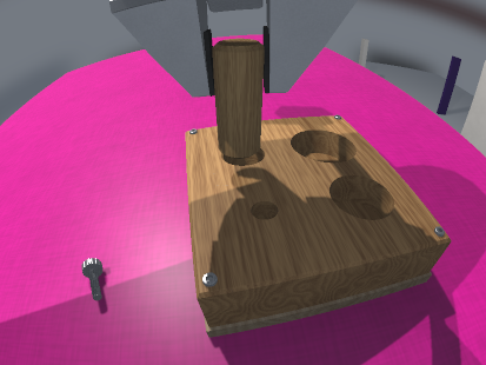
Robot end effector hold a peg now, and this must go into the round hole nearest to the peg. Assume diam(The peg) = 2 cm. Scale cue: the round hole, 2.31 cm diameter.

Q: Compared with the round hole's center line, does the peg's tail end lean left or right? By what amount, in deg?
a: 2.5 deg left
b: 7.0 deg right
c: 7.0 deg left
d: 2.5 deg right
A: d
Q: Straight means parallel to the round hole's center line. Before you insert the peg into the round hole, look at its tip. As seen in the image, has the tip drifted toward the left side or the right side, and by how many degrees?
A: The left side, 2.5 degrees
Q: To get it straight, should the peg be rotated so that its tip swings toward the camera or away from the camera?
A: Toward the camera
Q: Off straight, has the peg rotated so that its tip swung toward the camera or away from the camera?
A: Away from the camera
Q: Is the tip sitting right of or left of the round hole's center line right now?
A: left
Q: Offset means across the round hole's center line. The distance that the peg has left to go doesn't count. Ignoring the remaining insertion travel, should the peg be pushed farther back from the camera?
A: Yes.
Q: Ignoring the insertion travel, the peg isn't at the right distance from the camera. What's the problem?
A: It's too close to the camera.
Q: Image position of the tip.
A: (239, 149)
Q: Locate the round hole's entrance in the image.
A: (243, 153)
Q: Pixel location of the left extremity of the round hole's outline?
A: (222, 154)
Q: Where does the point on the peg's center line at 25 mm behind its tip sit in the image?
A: (238, 102)
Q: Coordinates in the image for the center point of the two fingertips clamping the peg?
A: (239, 91)
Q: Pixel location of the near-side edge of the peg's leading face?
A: (239, 158)
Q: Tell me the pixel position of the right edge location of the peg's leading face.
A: (256, 148)
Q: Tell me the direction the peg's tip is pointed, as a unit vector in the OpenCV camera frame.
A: [-0.02, 0.58, 0.81]
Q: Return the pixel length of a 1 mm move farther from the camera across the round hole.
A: 0.9
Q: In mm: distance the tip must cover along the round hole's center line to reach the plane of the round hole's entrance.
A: 11.3 mm
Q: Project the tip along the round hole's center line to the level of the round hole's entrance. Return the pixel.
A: (240, 168)
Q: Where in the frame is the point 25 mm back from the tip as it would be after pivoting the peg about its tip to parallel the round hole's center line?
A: (236, 101)
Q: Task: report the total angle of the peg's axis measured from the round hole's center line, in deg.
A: 4.3
